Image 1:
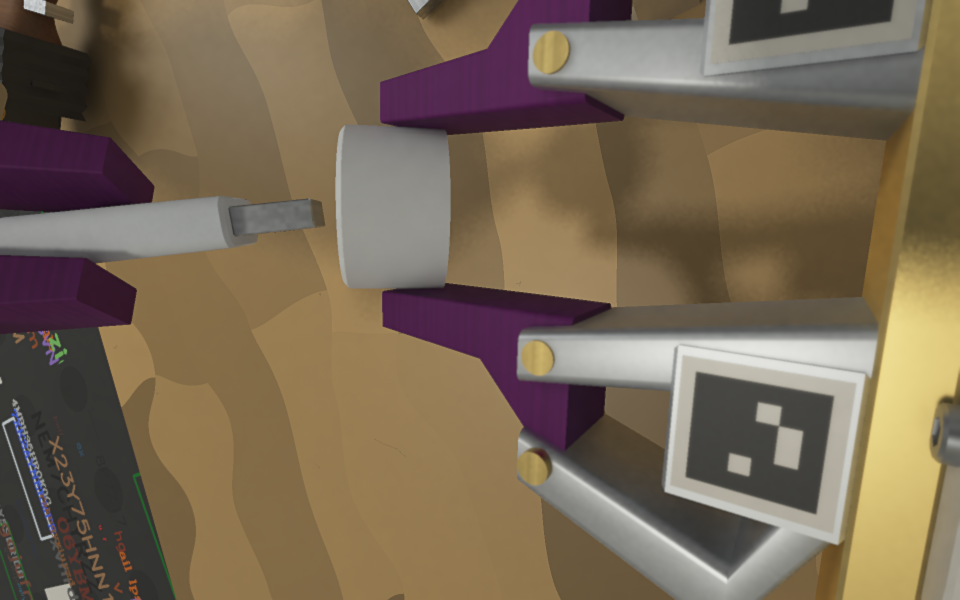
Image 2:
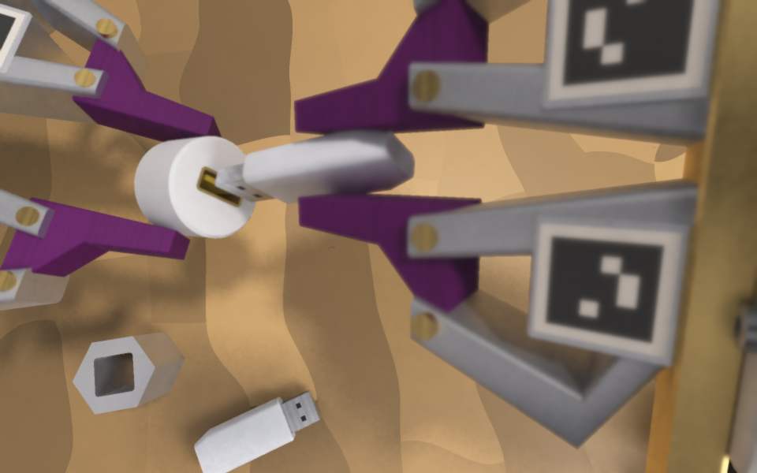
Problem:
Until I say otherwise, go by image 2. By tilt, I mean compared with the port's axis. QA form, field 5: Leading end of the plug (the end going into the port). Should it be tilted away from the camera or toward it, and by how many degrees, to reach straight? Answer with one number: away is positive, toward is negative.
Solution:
3°

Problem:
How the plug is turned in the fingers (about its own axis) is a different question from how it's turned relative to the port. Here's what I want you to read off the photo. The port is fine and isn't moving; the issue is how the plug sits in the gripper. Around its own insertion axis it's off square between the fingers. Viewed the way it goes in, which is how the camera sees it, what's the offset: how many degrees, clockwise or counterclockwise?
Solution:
25 degrees clockwise

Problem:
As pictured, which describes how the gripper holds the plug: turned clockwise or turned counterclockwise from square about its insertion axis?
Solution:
It's held turned clockwise from square.

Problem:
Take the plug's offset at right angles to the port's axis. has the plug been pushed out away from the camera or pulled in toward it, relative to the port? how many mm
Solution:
pushed out away from the camera, 0.7 mm

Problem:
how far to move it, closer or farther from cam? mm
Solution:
closer, 0.7 mm

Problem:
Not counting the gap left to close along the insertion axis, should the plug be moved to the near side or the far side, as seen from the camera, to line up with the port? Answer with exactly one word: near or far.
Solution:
near

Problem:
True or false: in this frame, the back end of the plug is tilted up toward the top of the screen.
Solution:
True

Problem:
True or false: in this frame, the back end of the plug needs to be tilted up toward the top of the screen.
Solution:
False

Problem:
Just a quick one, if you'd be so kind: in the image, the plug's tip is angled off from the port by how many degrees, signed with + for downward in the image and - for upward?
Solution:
+7°
